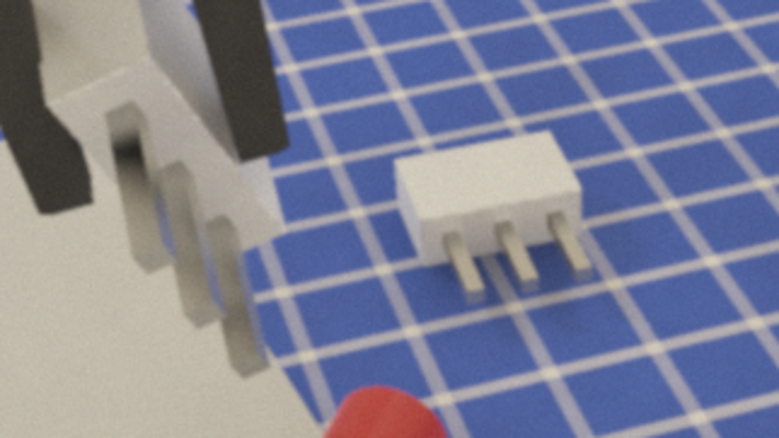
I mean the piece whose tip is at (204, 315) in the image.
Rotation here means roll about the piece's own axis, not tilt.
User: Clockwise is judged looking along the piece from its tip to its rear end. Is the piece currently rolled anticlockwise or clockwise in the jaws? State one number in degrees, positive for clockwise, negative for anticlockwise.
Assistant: -14
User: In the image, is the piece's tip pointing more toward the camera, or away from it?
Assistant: toward
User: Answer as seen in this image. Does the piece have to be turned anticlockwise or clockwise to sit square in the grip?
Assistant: clockwise
